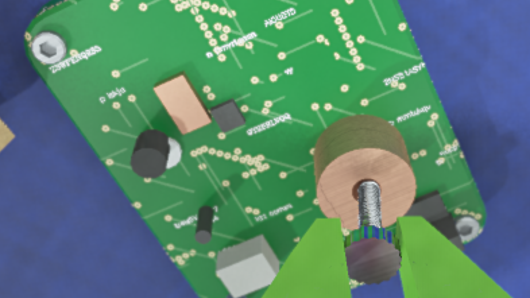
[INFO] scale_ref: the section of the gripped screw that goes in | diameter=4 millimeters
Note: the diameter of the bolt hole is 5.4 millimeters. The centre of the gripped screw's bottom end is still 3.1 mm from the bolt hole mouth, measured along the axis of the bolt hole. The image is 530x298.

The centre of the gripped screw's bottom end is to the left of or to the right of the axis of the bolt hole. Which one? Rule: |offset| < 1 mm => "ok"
ok
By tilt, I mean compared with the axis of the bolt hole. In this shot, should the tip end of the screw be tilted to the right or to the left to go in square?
It should be tilted to the left.
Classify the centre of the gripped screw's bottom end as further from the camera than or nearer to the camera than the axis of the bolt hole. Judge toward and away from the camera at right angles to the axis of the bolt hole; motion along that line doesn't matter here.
nearer
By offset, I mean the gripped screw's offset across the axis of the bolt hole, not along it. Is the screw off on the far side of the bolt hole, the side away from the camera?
No
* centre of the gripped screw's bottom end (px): (369,190)
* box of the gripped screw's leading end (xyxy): [357, 180, 380, 199]
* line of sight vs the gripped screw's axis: 34°
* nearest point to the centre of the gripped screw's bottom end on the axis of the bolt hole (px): (368,200)
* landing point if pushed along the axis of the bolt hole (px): (367,180)
